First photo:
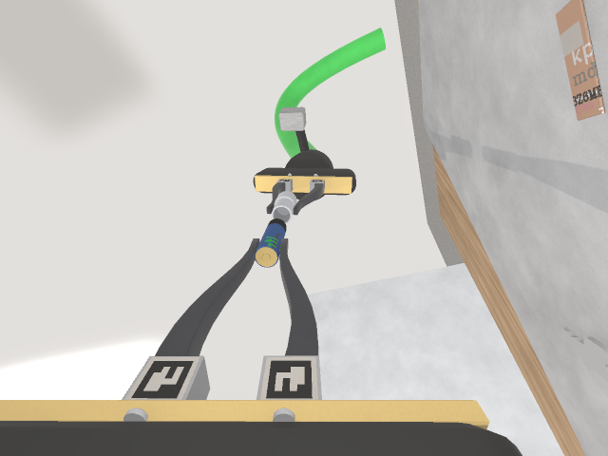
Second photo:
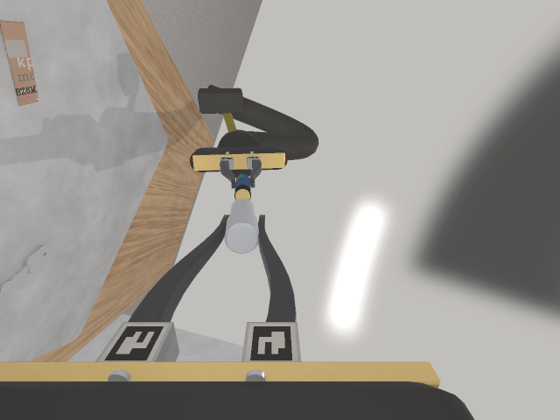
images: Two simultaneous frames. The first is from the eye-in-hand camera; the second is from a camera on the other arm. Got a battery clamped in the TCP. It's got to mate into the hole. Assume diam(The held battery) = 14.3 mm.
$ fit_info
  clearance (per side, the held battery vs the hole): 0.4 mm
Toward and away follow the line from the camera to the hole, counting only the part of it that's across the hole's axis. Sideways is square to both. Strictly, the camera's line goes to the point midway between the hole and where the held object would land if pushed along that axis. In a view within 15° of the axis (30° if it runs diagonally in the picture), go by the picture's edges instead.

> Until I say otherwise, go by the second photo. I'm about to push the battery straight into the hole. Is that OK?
Yes. It's lined up and straight, so guide it straight in.
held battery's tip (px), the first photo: (277, 227)
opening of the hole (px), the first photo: (281, 215)
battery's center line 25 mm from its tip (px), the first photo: (272, 240)
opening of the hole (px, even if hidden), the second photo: (242, 209)
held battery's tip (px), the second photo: (242, 196)
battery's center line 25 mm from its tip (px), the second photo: (242, 187)
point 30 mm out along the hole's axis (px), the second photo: (242, 196)
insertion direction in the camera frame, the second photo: [0.12, 0.38, -0.92]
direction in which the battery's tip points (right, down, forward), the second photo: [0.11, 0.38, -0.92]
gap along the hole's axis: 29.5 mm
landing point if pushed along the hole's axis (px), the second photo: (242, 208)
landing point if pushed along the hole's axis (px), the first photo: (281, 215)
